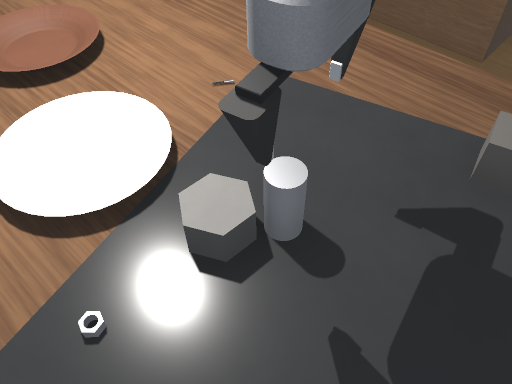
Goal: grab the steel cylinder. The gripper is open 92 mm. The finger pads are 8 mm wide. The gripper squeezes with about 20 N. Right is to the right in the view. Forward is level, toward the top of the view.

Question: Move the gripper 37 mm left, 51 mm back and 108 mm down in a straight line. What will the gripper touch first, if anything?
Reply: The steel cylinder
